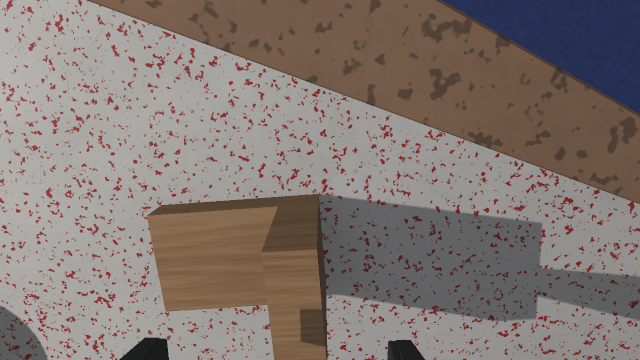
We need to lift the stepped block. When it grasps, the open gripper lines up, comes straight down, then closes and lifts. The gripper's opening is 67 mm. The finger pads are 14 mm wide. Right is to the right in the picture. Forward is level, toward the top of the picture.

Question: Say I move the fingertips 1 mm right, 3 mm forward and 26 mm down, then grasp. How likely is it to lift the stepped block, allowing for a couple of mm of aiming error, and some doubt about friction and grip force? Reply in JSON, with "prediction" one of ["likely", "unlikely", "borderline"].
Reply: {"prediction": "borderline"}
